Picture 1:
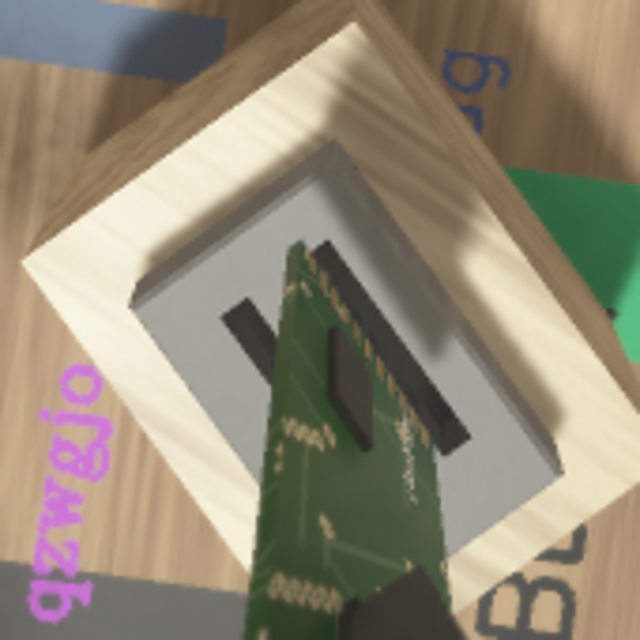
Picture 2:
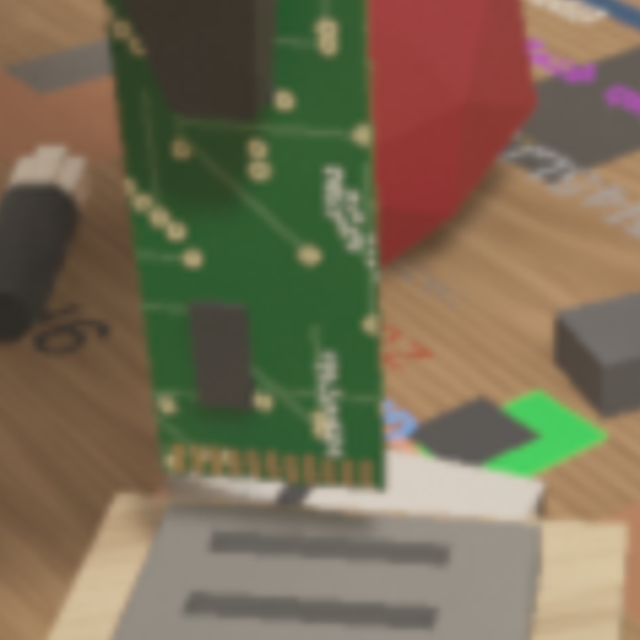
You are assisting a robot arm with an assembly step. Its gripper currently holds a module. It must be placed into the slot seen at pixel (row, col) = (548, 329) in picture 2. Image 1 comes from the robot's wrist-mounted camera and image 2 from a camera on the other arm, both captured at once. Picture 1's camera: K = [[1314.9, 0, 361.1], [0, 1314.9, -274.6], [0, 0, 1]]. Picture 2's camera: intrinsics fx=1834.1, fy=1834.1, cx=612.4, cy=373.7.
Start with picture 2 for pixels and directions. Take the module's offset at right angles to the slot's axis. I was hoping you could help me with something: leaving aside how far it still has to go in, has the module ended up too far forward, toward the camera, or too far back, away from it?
back
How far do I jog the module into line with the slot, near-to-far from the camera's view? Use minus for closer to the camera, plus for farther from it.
-1.8 mm
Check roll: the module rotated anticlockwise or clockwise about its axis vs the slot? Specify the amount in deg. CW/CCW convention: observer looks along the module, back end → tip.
Clockwise, 3 degrees
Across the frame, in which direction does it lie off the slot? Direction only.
left
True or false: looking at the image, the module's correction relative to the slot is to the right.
True
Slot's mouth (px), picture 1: (386, 348)
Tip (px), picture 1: (360, 343)
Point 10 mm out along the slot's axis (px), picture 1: (389, 398)
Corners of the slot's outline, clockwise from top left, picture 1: (299, 259), (328, 238), (472, 437), (443, 458)
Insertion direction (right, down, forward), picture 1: [-0.01, -0.01, 1.00]
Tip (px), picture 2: (275, 479)
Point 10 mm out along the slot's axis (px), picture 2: (324, 472)
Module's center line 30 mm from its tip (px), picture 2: (254, 228)
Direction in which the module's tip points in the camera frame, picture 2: [-0.03, 0.84, 0.54]
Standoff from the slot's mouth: 8.4 mm
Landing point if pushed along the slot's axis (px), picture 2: (280, 542)
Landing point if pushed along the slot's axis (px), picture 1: (359, 304)
